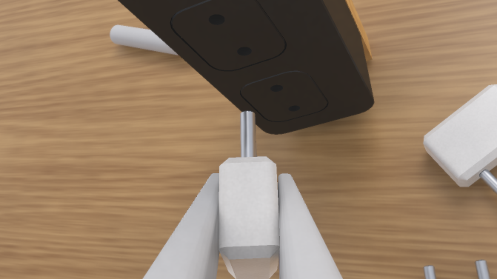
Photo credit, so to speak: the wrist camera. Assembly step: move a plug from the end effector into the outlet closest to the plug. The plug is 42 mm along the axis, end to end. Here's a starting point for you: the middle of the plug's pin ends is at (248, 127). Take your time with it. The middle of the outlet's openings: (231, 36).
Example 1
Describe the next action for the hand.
Swing the plug's back end 2° right, pivoting on its tip. Twist it 25° counterclockwise, as seen from its back end. Move the plug 0.0037 m left and 0.0025 m towards the camera. Then push it straight in.

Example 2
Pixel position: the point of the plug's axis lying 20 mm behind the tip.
(249, 190)

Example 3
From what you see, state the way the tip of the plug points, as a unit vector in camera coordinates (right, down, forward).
[-0.05, -0.90, 0.43]

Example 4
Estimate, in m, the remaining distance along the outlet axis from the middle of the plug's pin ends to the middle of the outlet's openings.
0.0328 m

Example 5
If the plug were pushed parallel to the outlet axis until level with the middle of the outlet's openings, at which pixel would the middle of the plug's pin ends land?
(242, 40)

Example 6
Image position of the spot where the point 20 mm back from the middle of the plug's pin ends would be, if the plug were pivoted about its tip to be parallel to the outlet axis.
(252, 190)
